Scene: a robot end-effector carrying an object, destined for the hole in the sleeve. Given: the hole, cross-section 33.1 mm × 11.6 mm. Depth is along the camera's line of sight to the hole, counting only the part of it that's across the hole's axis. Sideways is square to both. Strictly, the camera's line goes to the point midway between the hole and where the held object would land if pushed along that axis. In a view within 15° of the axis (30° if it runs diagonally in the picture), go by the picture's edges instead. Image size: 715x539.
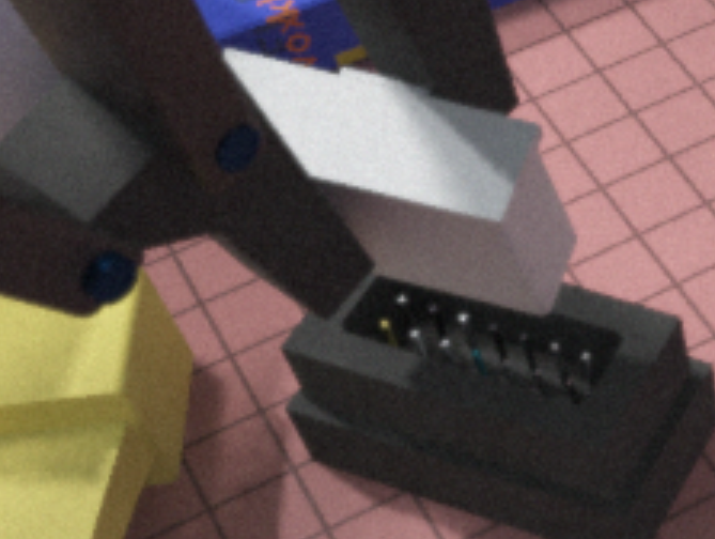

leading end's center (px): (430, 242)
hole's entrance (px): (481, 331)
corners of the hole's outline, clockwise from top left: (387, 261), (627, 334), (582, 406), (336, 329)
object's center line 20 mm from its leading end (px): (372, 152)
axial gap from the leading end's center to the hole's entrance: 13.8 mm
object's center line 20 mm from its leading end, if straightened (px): (382, 110)
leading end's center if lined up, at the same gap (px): (454, 253)
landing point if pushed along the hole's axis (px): (459, 320)
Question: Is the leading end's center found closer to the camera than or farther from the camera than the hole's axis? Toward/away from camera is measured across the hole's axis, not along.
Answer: farther
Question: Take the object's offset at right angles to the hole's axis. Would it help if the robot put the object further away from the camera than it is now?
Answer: No
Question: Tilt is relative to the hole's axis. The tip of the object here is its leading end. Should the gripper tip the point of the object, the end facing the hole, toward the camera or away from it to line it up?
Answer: Toward the camera
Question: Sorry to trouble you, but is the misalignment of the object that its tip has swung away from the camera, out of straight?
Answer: Yes
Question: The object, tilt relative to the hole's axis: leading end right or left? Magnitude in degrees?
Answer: right, 7°
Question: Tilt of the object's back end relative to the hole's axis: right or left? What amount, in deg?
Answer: left, 7°
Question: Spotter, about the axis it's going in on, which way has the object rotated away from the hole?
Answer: Counterclockwise
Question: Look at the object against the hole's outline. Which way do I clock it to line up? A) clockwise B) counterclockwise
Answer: A
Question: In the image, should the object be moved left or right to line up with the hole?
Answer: Right
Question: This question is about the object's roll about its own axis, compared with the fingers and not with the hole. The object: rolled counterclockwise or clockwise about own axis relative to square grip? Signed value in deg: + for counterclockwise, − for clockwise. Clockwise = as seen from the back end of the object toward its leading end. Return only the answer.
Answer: 19
